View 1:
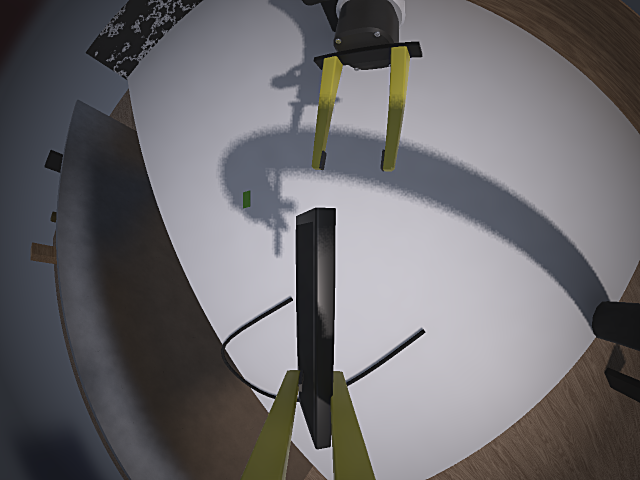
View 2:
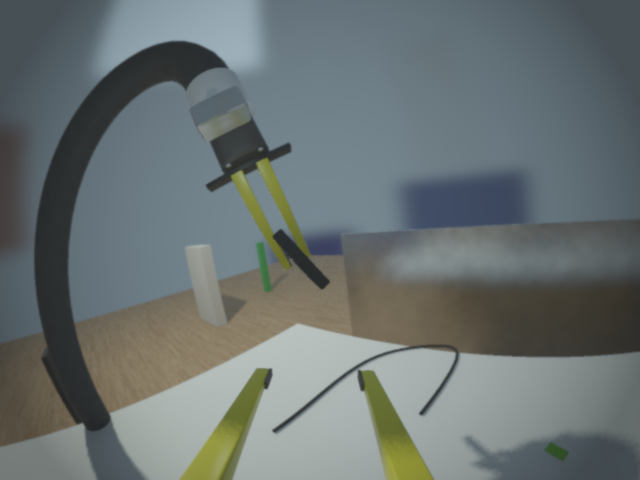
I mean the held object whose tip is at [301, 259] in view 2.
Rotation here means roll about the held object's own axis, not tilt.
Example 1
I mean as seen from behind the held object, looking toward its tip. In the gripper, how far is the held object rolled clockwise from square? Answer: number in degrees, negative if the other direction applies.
15
